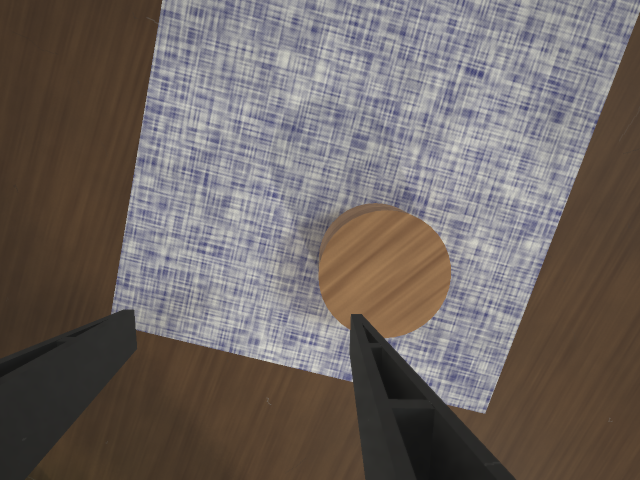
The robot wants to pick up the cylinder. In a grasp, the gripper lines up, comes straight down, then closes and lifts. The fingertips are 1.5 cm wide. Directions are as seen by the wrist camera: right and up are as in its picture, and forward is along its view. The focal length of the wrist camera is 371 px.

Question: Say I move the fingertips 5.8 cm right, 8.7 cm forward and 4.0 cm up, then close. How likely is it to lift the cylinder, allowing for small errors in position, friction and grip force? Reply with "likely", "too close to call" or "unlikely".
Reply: too close to call
